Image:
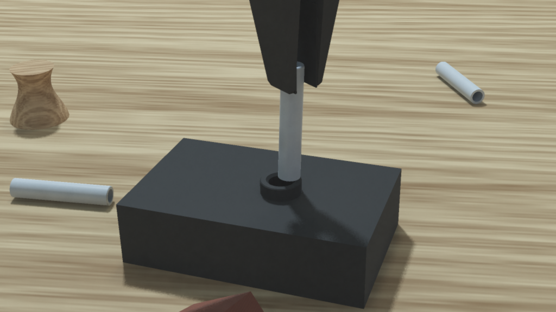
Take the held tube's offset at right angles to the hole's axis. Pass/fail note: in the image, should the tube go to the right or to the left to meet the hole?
To the left
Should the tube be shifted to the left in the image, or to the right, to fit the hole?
It should be shifted to the left.
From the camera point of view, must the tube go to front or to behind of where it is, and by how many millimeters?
To front, 2 mm
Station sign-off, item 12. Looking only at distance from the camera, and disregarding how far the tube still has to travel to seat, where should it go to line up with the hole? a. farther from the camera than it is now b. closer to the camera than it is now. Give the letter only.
b
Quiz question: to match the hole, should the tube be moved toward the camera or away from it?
Toward it
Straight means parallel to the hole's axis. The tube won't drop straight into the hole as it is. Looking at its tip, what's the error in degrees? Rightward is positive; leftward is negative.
-2°
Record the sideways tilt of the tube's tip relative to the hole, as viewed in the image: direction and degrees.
Left, 2°
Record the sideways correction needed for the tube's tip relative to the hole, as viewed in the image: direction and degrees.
Right, 2°
